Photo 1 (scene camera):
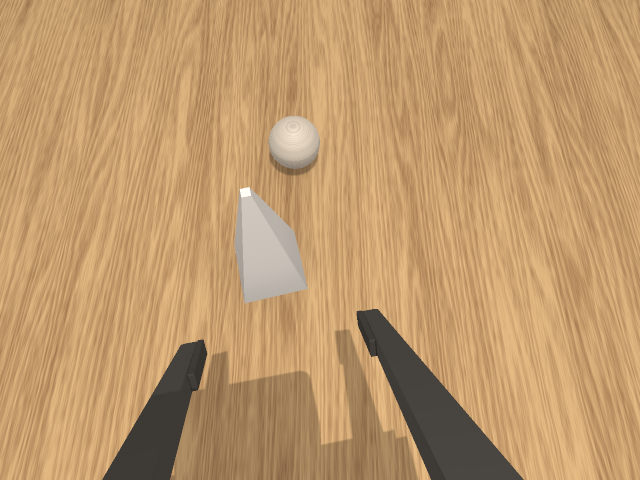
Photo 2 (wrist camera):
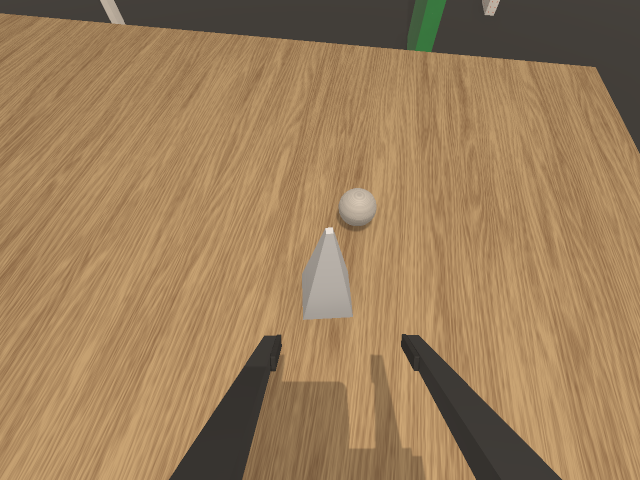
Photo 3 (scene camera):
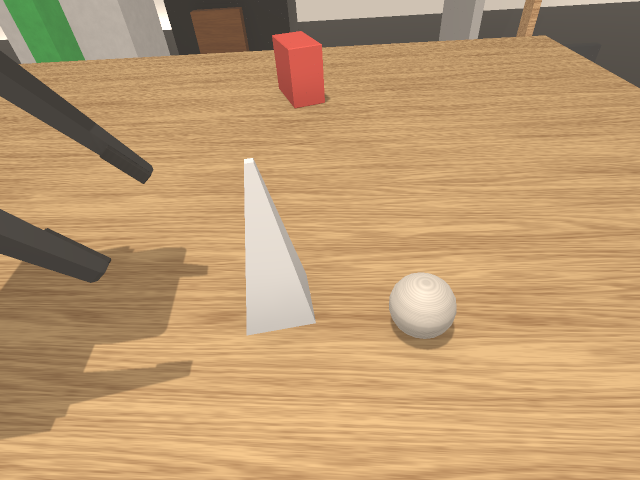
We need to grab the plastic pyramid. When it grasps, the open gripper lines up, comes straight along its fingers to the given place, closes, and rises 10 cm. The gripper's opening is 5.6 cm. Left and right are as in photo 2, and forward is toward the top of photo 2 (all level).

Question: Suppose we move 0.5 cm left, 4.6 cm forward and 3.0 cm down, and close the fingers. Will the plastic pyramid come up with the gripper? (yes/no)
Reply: yes

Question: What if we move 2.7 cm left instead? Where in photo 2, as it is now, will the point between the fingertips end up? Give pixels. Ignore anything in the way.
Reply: (284, 340)

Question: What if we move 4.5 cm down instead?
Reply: (337, 359)

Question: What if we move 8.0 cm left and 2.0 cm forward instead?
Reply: (181, 300)

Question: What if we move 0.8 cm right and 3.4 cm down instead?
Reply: (352, 355)

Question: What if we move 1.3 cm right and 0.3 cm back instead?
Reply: (369, 346)

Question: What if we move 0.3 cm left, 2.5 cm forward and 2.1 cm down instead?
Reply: (331, 304)

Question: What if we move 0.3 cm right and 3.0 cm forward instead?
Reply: (344, 282)

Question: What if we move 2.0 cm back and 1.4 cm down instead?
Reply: (341, 389)
